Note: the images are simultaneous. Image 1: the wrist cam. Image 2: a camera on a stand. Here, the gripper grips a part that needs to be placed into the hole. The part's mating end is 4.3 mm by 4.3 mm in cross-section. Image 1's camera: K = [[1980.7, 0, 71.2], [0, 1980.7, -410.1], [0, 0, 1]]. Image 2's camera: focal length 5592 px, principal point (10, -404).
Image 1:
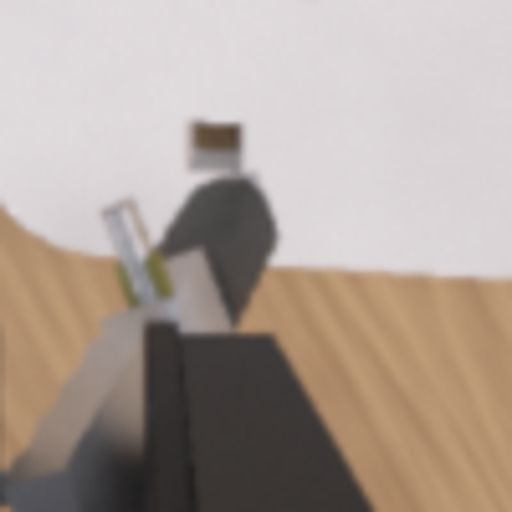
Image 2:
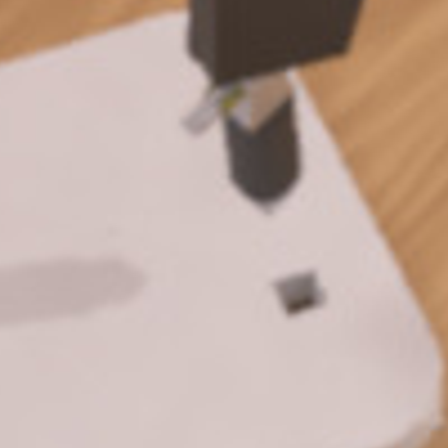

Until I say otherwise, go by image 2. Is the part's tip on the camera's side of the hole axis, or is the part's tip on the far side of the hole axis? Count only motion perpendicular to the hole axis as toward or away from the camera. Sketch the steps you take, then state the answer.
Image 2: tip at (268, 192), hole at (300, 292)
Image 1: tip at (242, 202), hole at (216, 148)
Let g be the gap along the axis, d the offset away from image 2's camera, and s the offset to the right in image 2
s ≈ -3.2 mm
In image 2 it looks 10.3 mm out along the axis: 0.6 g + 0.8 d = 10.3
In image 1 it looks 2.5 mm across the axis (right is positive): 0.96 d - 0.3 s = 2.5
Solving: g = 15.0 mm, d = 1.6 mm
Final answer: far side
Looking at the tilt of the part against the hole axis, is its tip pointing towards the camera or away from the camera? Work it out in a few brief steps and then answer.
Tip at (268, 192)
20 mm back along its center line: (257, 102)
If it were straight, that would be at (266, 70)
The difference has a component of 29.6 px towards the camera
At about 7.79 px/mm, that's 29.6 / 7.79 = 3.8 mm
Its tail end leans asin(3.8 / 20) = 11° that way, so its tip points away from the camera
Final answer: away
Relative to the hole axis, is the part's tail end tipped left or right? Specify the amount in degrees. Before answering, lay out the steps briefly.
Tip at (268, 192)
20 mm back along its center line: (257, 102)
If it were straight, that would be at (266, 70)
The difference has a component of 9.9 px left
At about 9.96 px/mm, that's 9.9 / 9.96 = 1.0 mm
Its tail end leans asin(1.0 / 20) = 3° that way, so its tip points right
Final answer: left, 3°
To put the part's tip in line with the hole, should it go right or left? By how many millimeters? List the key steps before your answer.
Tip at (268, 192), hole at (300, 292)
Gap along the axis ≈ 15.0 mm
Pushed straight in, it lands at (270, 279)
Its miss has a component of 30.0 px left
Scale that way ≈ 9.52 px/mm
Offset = 30.0 / 9.52 = 3.2 mm
Final answer: right, 3.2 mm
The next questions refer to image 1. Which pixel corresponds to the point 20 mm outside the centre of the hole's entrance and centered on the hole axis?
(205, 257)
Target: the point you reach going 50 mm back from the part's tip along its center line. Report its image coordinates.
(77, 496)
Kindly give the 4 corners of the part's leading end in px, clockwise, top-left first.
(207, 184), (257, 168), (277, 220), (228, 236)
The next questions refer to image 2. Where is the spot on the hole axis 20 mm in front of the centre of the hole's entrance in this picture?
(299, 174)
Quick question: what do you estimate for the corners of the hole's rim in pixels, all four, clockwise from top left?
(271, 282), (312, 269), (329, 302), (288, 315)
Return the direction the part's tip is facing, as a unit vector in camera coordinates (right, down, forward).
[0.10, 0.54, 0.84]
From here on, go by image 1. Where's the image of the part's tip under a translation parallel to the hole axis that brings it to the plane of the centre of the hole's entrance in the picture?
(247, 124)
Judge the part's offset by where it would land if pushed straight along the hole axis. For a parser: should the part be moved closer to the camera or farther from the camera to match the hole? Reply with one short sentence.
It should be moved farther from the camera.
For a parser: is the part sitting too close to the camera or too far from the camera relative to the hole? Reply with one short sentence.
It is too close to the camera.
